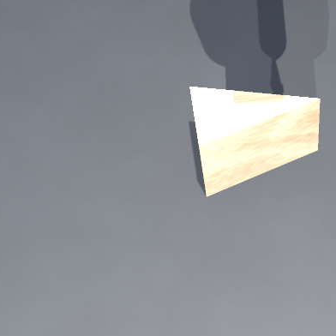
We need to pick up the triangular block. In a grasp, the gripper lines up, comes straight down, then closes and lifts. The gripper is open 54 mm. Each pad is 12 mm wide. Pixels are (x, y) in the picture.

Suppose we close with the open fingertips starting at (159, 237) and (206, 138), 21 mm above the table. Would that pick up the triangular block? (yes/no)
no
